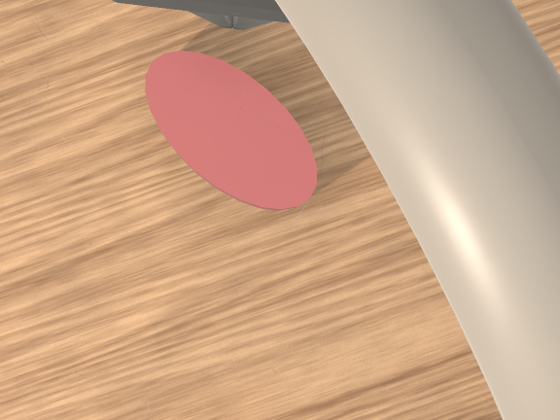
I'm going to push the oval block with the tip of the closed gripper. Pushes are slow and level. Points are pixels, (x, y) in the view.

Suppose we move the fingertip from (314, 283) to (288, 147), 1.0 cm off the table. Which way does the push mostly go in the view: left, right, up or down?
up

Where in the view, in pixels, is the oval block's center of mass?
(231, 132)

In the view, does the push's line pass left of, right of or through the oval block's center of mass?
Right of it

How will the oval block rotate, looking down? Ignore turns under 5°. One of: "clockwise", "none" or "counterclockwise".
counterclockwise
